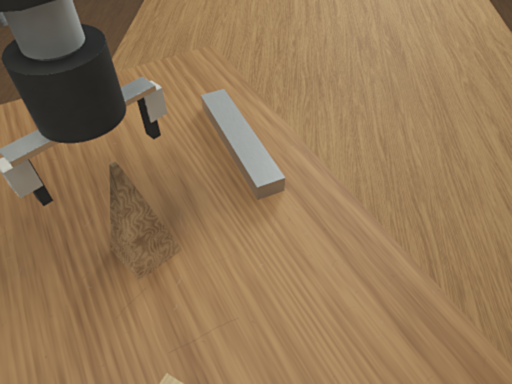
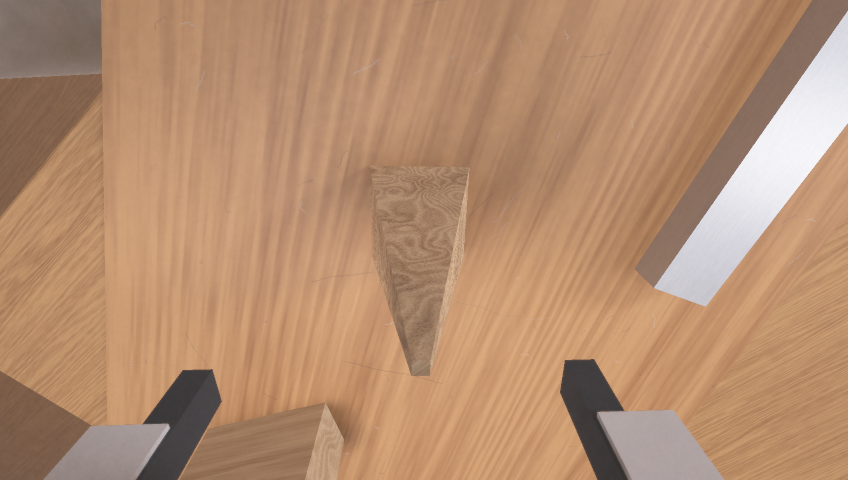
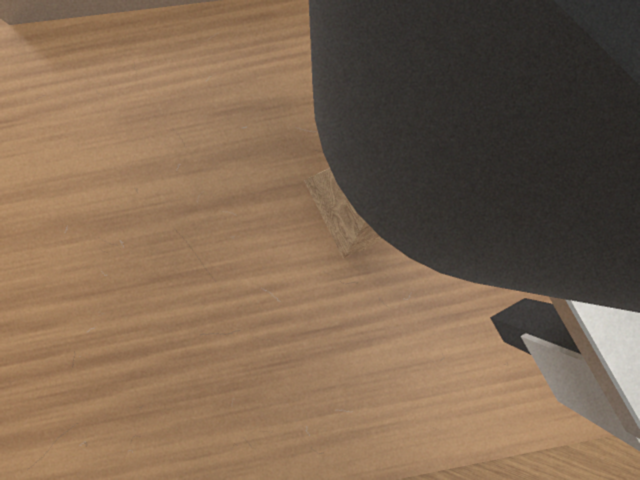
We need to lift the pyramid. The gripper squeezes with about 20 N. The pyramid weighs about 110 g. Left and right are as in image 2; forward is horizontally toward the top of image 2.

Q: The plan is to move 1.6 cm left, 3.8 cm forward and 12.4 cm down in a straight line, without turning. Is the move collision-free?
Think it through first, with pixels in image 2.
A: Path of the gripper's tip: (390, 379) to (371, 159)
Height above the table: 14.3 cm to 1.9 cm
After 6.1 cm, the body of the gripper hits the pyramid at (411, 360).
Answer: No.
